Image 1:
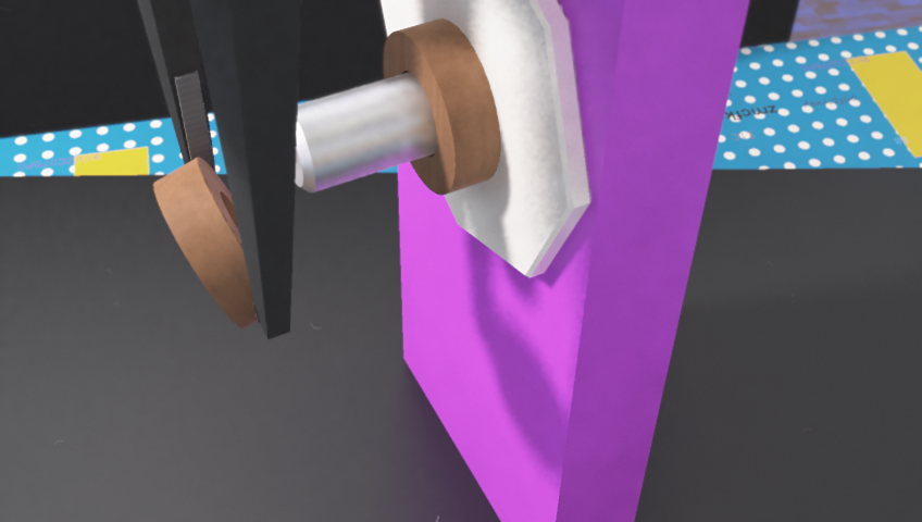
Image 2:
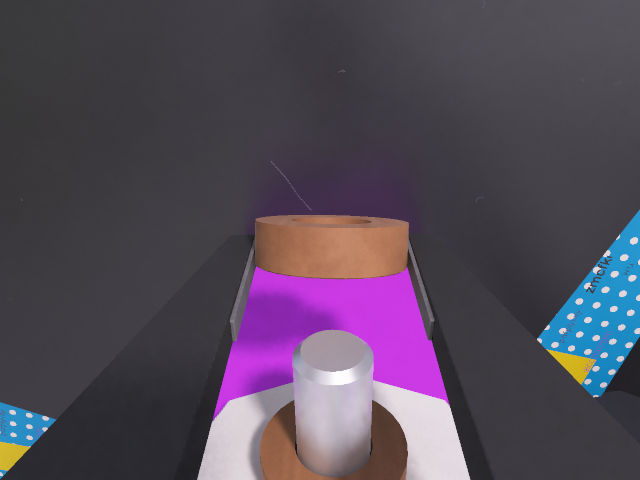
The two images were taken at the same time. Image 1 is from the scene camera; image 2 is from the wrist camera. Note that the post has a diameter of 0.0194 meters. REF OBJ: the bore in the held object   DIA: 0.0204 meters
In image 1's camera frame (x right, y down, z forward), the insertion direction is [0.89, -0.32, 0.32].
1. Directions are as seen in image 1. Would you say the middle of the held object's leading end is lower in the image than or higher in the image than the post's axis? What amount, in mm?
13.1 mm lower
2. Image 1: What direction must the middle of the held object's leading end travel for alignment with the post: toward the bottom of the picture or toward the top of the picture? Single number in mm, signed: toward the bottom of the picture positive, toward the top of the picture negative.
-13.1
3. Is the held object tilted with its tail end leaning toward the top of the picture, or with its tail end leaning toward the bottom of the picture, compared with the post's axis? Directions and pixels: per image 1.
down
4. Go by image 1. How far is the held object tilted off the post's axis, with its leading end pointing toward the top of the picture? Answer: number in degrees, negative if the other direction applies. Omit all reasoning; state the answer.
13
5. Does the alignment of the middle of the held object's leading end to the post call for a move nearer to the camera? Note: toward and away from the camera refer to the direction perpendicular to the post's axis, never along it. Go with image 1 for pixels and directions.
yes
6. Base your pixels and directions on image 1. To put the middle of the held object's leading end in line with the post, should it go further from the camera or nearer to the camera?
nearer
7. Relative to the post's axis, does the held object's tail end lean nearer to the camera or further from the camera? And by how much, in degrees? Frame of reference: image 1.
15 deg further
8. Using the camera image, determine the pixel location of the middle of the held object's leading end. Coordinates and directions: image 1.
(244, 230)
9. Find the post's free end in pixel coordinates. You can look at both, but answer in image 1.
(290, 153)
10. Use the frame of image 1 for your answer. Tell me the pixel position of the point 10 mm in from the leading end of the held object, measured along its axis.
(206, 252)
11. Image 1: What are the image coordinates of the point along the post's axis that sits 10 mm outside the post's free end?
(246, 166)
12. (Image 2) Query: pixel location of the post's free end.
(332, 349)
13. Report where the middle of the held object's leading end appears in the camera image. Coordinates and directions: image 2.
(330, 264)
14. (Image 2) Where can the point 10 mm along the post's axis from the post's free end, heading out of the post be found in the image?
(332, 314)
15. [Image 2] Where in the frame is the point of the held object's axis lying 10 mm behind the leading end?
(331, 225)
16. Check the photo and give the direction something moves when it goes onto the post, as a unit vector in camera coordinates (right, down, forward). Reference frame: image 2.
[0.02, 0.90, 0.44]
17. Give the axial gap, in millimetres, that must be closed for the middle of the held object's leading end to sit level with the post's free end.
12.9 mm
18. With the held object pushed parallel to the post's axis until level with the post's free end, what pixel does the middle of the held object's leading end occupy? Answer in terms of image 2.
(331, 306)
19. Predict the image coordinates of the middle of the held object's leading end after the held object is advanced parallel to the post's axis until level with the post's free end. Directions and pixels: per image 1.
(297, 212)
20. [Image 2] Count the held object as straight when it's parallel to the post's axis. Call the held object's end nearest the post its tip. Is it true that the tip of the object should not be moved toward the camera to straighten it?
Yes
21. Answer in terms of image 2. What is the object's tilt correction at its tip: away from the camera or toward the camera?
The tip needs 20° away from the camera.
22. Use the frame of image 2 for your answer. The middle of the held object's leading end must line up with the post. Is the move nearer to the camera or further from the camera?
nearer
